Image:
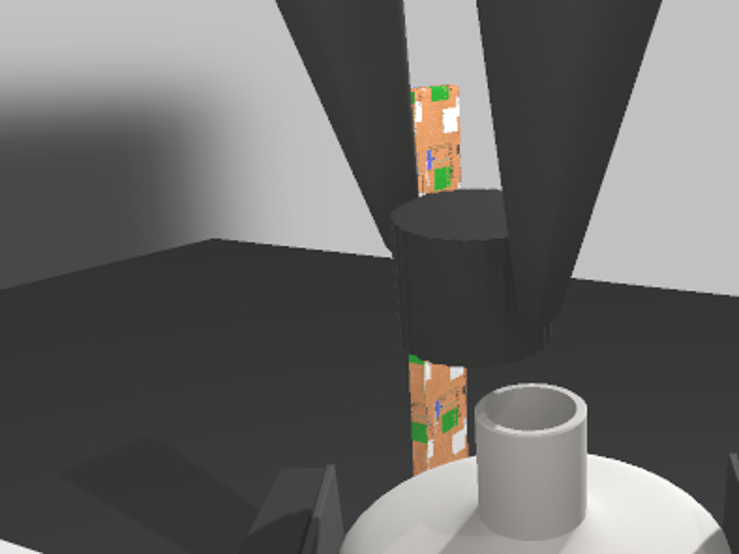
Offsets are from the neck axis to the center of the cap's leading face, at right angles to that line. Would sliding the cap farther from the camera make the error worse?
Yes

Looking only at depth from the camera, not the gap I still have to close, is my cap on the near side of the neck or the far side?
It's on the far side.

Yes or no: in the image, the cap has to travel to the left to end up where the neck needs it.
No
